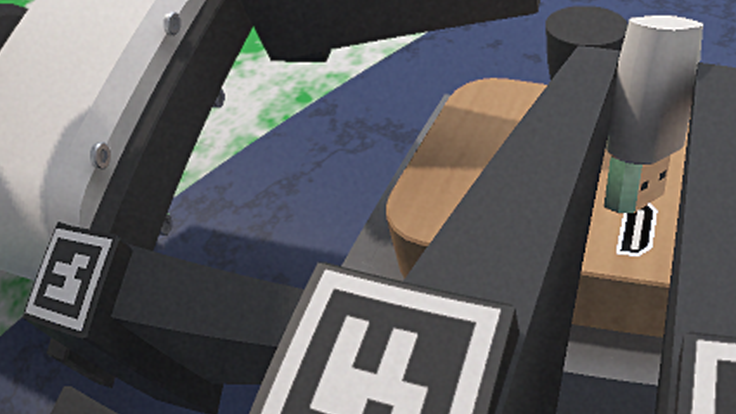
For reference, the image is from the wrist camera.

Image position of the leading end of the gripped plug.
(637, 200)

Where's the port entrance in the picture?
(638, 226)

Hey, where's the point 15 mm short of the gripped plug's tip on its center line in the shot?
(652, 112)

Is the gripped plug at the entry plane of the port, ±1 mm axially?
No

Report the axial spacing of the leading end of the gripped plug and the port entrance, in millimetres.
21

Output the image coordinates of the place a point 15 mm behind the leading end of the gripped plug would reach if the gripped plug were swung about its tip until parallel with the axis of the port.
(645, 126)

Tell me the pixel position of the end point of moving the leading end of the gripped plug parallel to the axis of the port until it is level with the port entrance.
(629, 282)

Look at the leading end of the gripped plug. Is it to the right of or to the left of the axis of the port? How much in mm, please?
1 mm left

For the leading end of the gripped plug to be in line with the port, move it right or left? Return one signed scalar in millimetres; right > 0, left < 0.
1

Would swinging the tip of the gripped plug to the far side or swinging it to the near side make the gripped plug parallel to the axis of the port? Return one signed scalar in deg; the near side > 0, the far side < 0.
-18

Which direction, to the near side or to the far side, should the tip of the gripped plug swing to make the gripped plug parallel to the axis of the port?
Far side

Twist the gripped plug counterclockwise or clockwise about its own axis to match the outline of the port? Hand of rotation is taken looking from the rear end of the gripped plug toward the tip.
Counterclockwise

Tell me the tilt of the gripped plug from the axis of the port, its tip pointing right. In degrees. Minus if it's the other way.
-3

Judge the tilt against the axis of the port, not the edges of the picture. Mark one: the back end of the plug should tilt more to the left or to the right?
left

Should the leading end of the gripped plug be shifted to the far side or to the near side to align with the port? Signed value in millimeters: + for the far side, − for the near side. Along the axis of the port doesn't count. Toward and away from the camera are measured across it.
15

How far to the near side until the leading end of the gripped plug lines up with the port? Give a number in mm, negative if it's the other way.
-15

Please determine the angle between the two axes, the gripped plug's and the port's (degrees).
19
